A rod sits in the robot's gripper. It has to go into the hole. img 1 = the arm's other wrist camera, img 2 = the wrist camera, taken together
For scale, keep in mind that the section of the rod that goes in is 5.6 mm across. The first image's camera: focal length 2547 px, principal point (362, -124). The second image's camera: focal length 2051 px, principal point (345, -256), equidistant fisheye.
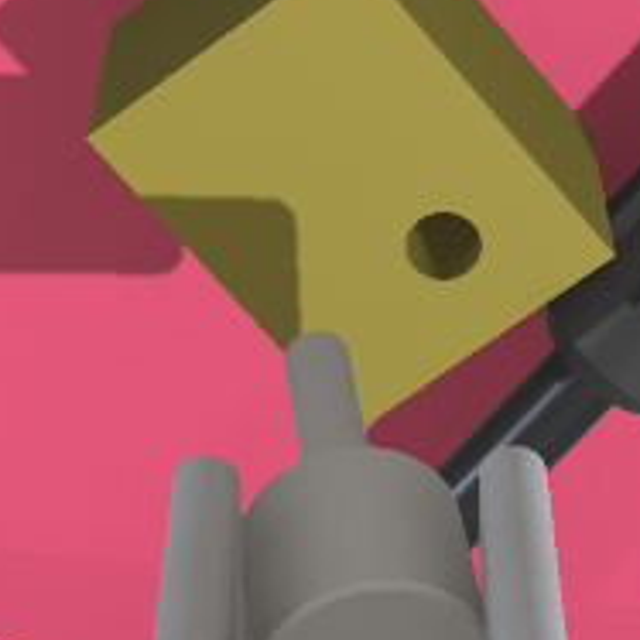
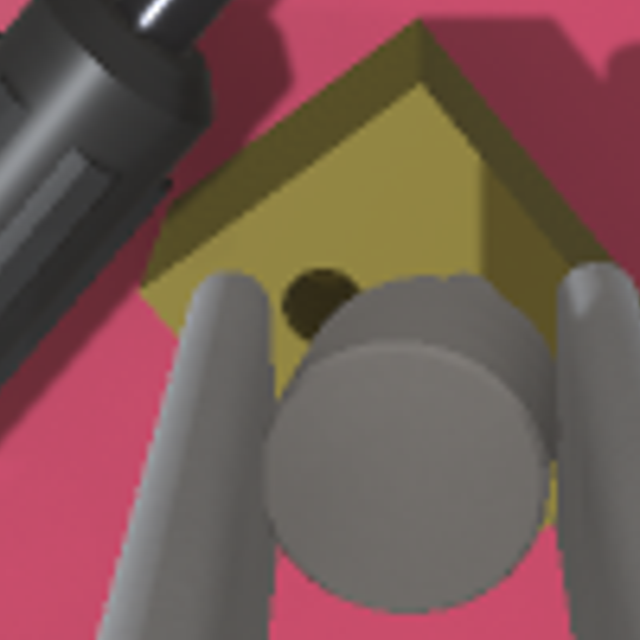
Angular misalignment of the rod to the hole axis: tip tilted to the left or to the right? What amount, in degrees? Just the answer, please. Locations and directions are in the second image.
Right, 7°
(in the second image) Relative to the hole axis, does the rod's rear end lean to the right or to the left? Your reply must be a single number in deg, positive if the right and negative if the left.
-7
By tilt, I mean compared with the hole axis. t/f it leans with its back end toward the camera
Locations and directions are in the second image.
true
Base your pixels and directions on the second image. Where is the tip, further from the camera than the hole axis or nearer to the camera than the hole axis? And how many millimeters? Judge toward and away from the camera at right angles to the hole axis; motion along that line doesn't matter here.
Nearer, 4.3 mm
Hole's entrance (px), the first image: (443, 246)
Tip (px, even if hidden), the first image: (315, 353)
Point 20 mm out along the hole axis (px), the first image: (450, 366)
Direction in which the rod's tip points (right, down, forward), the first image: [-0.13, -0.43, 0.90]
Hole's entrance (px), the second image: (323, 306)
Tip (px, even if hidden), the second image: (465, 305)
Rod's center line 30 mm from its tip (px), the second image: (418, 433)
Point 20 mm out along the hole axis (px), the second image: (314, 403)
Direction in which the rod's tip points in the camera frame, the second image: [0.15, 0.00, 0.99]
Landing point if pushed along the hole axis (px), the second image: (461, 258)
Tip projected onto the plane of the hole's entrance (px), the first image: (317, 289)
